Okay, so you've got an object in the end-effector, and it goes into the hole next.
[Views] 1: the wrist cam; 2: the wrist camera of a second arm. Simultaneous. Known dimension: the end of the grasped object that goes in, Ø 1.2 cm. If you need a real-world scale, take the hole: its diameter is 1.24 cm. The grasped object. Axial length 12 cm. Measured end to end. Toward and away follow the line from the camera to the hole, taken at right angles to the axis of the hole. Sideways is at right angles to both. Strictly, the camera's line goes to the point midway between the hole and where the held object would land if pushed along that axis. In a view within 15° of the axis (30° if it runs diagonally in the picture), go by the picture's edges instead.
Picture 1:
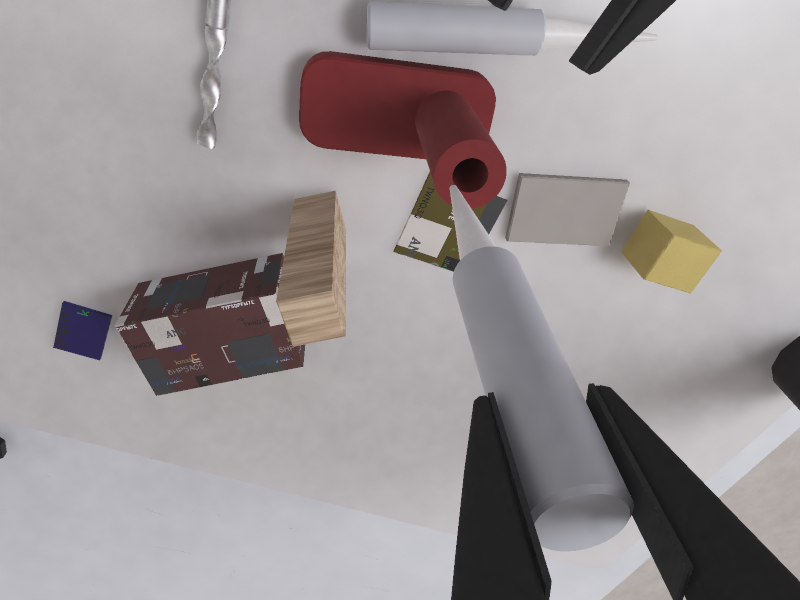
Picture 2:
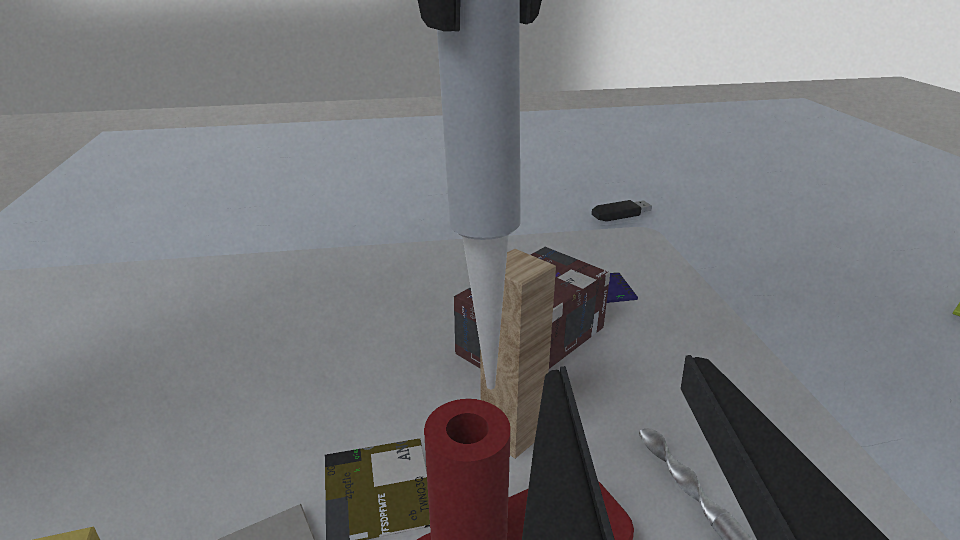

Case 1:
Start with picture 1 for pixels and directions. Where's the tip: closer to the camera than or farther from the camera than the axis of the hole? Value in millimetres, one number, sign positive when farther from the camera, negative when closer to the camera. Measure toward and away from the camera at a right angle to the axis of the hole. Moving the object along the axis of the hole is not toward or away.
-4.0
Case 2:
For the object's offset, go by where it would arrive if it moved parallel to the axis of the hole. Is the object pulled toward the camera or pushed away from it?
pulled
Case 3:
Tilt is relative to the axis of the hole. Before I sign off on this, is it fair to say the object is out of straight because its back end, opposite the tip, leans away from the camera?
Yes
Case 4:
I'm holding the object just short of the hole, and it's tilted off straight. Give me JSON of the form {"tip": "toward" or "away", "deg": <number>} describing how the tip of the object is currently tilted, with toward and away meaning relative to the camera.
{"tip": "toward", "deg": 3}
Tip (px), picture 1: (453, 188)
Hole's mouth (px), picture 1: (470, 175)
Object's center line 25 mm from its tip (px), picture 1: (467, 225)
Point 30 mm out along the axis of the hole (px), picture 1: (488, 213)
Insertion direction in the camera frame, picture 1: [-0.08, -0.56, 0.83]
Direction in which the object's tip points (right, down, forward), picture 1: [-0.09, -0.59, 0.80]
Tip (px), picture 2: (491, 386)
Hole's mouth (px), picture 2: (467, 428)
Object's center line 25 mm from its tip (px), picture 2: (488, 312)
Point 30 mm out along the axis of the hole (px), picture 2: (466, 344)
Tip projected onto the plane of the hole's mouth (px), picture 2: (490, 418)
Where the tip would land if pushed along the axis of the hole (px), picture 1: (447, 174)
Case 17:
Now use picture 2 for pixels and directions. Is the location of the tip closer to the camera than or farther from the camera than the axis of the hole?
Farther
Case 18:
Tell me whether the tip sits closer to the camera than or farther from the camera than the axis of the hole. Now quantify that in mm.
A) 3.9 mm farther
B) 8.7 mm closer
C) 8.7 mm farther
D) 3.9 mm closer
A
